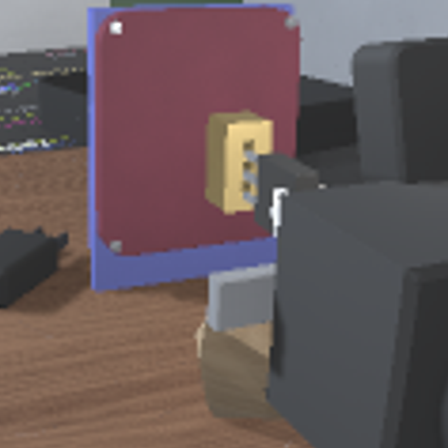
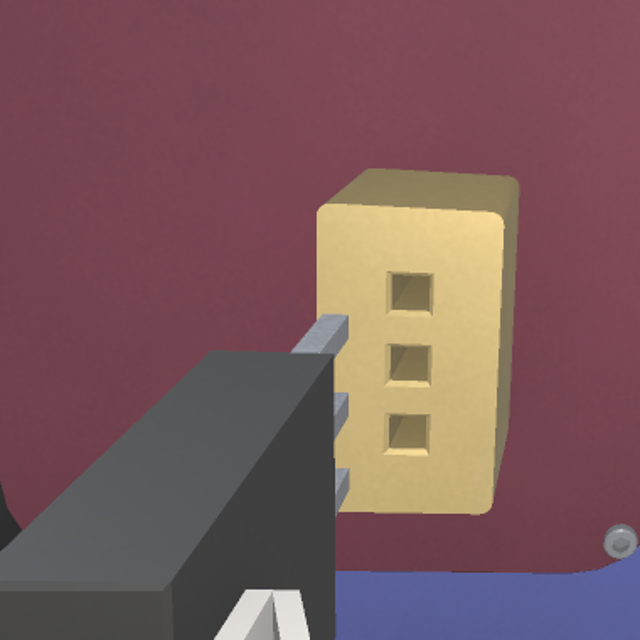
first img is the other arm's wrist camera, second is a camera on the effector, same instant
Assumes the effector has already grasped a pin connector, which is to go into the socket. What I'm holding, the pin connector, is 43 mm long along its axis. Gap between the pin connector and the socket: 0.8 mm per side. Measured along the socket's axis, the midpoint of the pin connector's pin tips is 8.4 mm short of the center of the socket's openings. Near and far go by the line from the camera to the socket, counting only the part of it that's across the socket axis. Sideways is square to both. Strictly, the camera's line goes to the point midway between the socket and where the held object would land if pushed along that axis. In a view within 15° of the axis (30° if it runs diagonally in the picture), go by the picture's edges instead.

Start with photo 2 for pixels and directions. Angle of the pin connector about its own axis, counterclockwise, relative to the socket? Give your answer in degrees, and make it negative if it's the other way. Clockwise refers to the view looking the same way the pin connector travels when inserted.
1
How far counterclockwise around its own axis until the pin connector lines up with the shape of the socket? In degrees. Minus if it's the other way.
-1
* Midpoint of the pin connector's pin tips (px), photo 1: [246, 174]
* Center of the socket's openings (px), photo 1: [248, 167]
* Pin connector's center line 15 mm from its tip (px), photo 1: [265, 186]
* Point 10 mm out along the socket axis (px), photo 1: [260, 174]
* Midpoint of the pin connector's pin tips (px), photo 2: [336, 404]
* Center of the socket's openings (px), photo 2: [408, 365]
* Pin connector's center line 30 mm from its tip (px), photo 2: [196, 625]
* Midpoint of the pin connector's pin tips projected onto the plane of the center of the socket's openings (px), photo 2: [359, 366]
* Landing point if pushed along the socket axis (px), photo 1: [236, 168]
